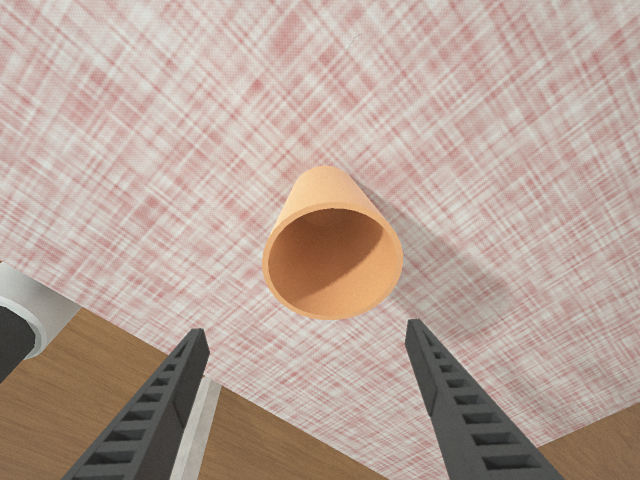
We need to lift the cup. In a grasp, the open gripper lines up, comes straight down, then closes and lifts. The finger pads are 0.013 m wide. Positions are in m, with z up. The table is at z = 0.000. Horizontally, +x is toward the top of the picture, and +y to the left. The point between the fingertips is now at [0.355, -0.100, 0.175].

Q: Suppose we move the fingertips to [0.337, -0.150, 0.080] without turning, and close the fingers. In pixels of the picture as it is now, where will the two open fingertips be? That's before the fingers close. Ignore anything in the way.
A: [329, 247] and [441, 243]

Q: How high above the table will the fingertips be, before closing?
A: 0.080 m

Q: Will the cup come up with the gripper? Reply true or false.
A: true

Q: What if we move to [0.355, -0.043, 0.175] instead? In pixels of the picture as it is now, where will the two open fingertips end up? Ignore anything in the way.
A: [49, 344] and [252, 335]

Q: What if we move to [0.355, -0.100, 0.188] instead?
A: [197, 369] and [415, 359]

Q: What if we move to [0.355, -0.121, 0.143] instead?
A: [274, 285] and [434, 278]

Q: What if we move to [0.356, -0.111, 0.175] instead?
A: [238, 337] and [437, 328]
